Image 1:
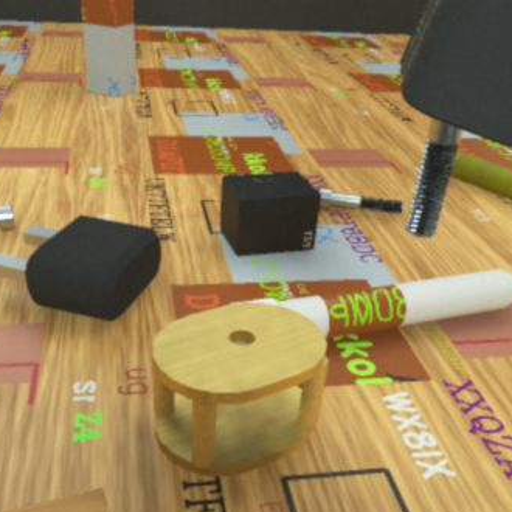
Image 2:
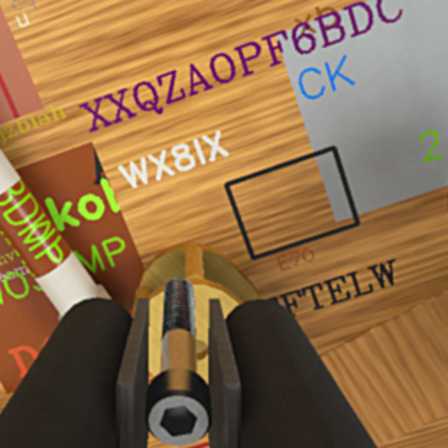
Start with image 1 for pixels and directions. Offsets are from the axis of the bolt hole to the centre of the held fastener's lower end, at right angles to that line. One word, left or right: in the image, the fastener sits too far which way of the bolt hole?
right
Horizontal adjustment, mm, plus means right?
-33.3 mm
